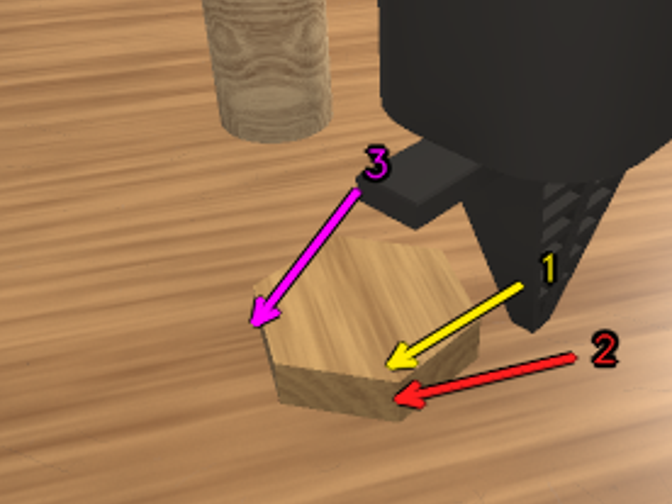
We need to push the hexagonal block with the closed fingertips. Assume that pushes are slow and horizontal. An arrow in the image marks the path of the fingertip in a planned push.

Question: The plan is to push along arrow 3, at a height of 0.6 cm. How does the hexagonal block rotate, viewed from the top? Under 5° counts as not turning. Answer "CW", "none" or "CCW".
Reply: CCW
